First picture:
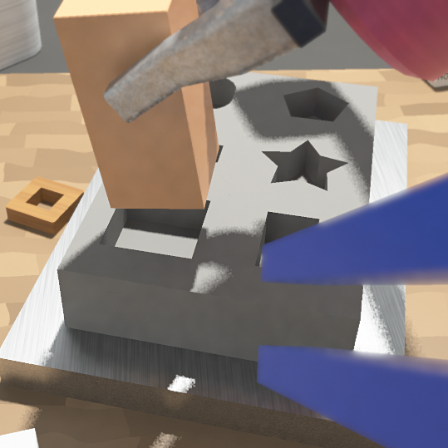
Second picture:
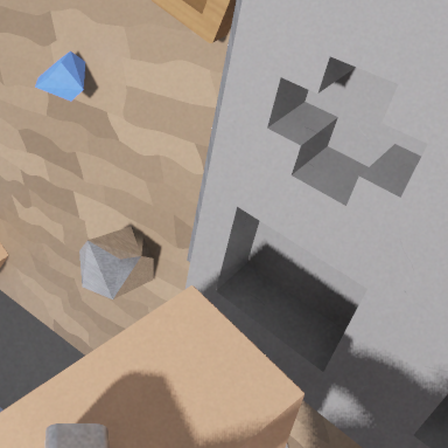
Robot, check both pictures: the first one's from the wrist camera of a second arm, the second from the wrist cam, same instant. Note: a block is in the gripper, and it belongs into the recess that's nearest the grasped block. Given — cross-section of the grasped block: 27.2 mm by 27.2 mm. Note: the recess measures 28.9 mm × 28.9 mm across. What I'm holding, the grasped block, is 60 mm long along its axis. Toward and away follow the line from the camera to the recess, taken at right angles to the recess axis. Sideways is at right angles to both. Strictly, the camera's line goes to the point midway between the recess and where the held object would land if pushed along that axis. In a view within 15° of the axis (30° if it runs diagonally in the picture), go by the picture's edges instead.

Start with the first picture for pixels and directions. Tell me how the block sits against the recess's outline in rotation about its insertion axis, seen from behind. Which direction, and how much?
Counterclockwise, 2 degrees

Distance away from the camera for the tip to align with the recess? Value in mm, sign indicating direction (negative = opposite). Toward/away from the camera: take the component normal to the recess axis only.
4.7

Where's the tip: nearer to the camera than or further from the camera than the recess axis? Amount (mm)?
Nearer, 4.7 mm

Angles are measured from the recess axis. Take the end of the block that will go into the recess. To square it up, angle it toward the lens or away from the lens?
Toward the lens

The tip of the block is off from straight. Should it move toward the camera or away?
toward
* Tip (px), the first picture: (166,177)
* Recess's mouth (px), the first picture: (156,221)
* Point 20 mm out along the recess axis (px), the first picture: (155,169)
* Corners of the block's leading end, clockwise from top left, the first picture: (132,149), (219,148), (204,209), (111,209)
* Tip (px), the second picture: (237,371)
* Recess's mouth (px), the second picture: (280,290)
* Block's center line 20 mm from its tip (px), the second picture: (158,432)
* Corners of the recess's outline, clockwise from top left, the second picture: (237,206), (367,289), (323,372), (215,291)
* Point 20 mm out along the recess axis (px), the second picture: (223,345)
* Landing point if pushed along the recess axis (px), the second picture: (294,313)
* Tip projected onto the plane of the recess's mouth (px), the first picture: (167,230)

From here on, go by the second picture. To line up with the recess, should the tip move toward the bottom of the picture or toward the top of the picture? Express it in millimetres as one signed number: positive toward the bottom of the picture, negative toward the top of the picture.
-5.1

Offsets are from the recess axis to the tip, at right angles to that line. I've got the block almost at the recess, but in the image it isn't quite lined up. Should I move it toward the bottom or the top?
top
